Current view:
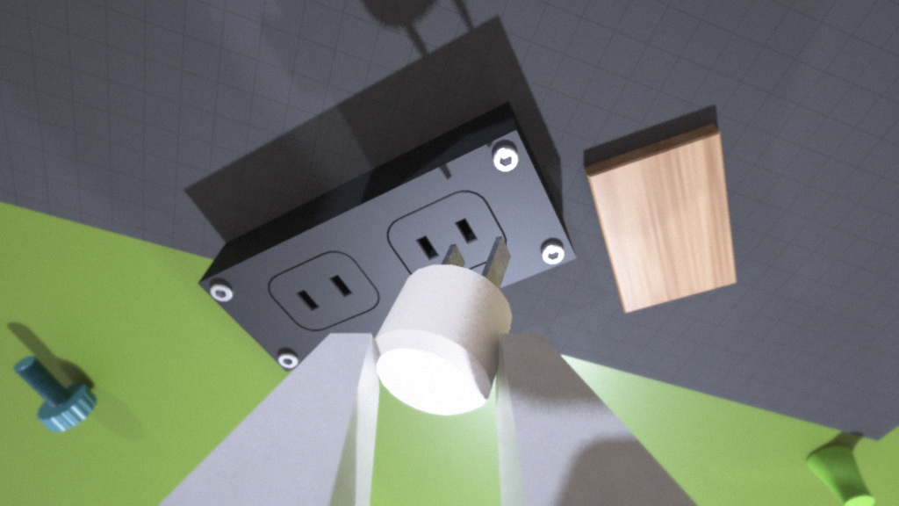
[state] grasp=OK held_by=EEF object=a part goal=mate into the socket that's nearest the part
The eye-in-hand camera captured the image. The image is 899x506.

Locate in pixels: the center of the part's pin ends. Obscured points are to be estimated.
(480, 249)
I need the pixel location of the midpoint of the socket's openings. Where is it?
(446, 239)
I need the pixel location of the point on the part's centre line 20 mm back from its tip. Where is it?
(457, 305)
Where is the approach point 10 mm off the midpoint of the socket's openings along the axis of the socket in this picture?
(446, 259)
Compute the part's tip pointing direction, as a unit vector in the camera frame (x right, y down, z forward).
[0.31, -0.63, 0.72]
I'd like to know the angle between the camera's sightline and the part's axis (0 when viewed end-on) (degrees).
43
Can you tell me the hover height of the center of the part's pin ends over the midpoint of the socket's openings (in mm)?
18.2
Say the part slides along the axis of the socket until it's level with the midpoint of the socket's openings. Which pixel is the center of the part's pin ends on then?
(478, 212)
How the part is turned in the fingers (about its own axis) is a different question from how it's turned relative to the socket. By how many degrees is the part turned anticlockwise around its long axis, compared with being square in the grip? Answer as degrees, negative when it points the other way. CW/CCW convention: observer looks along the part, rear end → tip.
25
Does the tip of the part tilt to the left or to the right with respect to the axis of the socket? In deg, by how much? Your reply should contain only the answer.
17° right
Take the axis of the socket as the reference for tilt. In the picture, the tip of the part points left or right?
right
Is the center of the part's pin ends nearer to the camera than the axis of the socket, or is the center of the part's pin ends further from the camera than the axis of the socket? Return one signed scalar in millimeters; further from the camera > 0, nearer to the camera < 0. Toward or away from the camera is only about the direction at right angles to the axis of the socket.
-8.9
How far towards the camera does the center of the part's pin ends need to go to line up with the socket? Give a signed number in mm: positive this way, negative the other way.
-8.9
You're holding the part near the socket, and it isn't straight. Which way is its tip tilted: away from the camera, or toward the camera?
toward
